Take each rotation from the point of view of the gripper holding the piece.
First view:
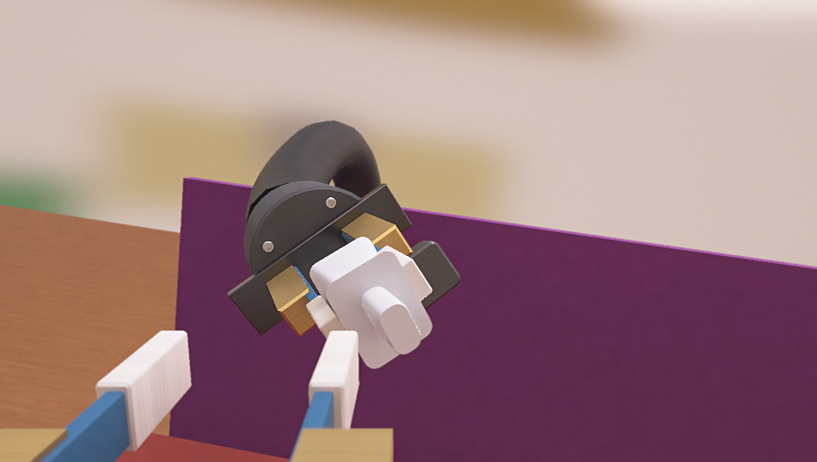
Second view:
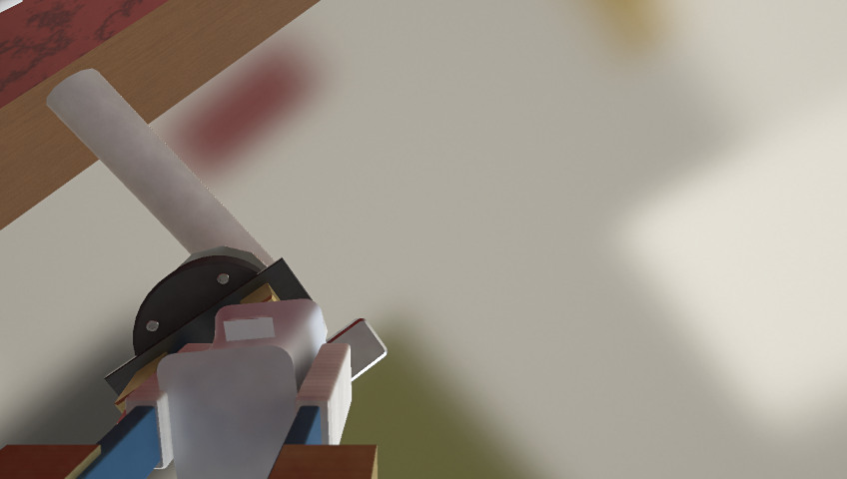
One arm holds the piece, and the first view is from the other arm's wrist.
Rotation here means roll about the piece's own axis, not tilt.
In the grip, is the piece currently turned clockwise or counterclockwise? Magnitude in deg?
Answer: counterclockwise, 5 deg

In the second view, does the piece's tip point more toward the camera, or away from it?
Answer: away

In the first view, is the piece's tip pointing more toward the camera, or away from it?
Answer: toward
